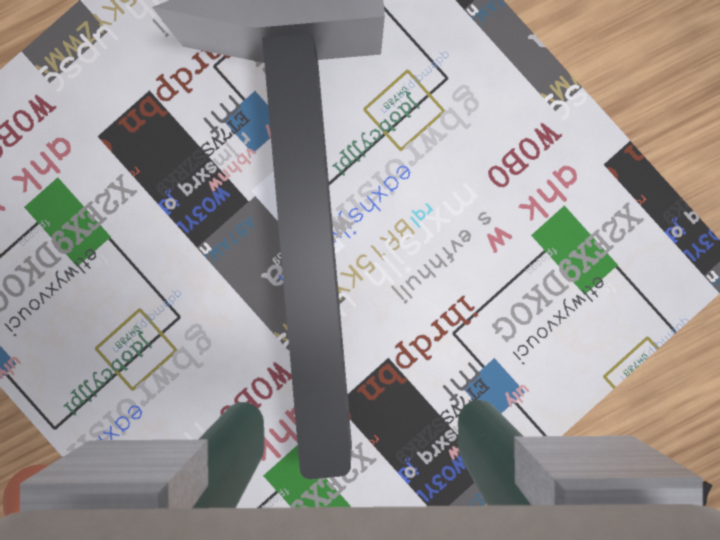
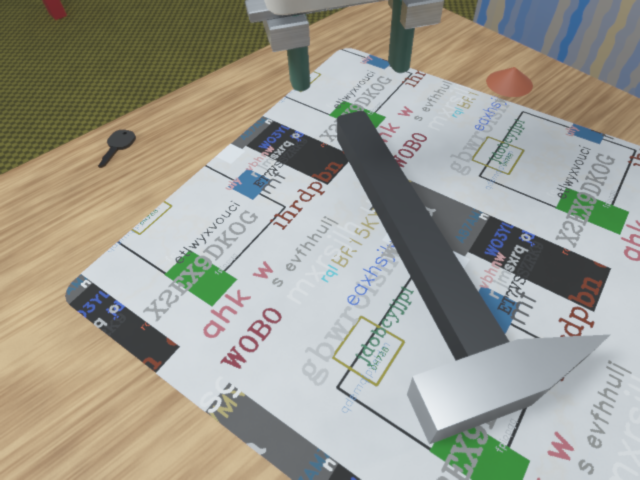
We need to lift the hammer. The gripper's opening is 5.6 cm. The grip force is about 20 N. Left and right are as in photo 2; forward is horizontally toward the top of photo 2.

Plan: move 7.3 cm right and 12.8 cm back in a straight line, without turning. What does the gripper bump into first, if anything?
Nothing
